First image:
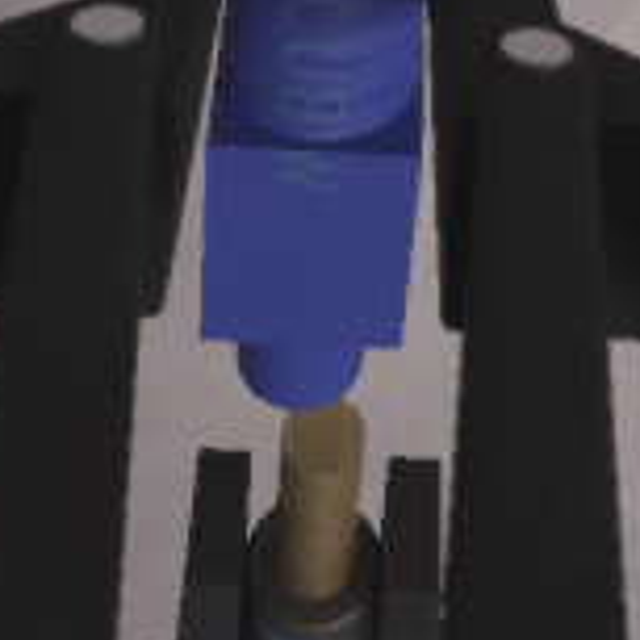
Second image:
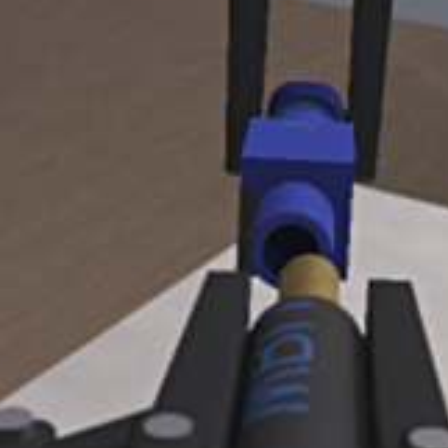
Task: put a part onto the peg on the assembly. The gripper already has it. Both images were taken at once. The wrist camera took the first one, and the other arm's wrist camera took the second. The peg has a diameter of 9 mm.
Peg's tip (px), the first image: (323, 433)
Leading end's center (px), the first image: (300, 353)
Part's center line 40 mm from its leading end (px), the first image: (319, 80)
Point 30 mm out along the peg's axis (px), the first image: (339, 247)
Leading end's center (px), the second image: (291, 252)
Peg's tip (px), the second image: (309, 284)
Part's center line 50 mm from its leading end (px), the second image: (300, 163)
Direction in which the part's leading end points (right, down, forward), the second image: [0.01, 0.11, -0.99]
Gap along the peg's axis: 13 mm
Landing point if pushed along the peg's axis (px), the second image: (288, 283)
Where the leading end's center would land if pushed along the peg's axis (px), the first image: (294, 431)
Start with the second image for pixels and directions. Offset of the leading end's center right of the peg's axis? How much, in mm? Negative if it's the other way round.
-3
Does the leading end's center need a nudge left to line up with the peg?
No
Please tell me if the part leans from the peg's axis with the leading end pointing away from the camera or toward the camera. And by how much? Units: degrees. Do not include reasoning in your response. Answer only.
0 deg
